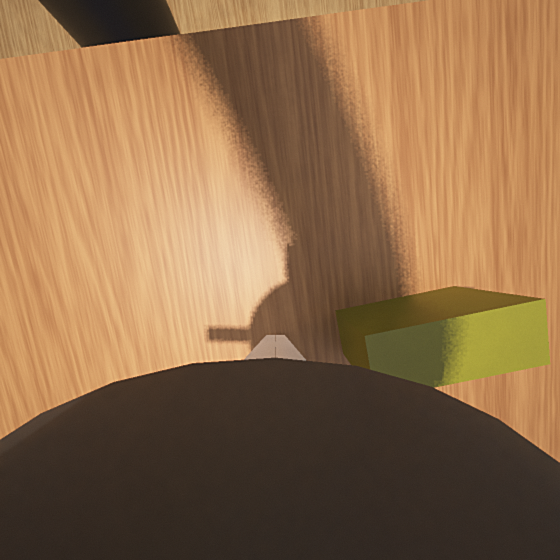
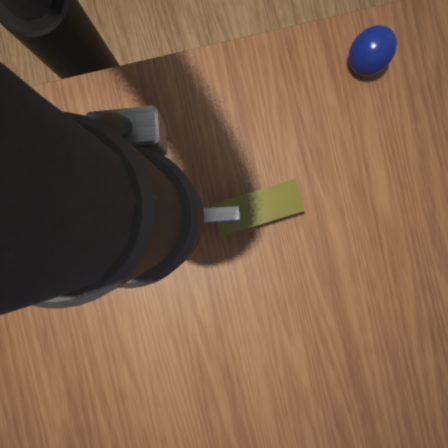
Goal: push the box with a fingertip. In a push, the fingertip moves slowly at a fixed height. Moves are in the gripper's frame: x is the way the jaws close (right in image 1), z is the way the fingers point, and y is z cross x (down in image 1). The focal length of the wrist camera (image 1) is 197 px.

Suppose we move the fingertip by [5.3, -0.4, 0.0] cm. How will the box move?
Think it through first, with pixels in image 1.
The push goes from [275, 340] to [361, 335].
In image 1, it goes mostly right.
The center of mass is at [422, 332].
The push's line passes through the center of mass.
Pushing right, through the center of mass, slides it with almost no turn.
Answer: It slides along with almost no turn.

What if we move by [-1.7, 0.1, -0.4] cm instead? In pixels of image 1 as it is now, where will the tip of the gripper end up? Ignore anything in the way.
[246, 343]

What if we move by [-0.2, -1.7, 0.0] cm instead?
[273, 313]

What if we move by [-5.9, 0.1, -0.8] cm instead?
[173, 345]
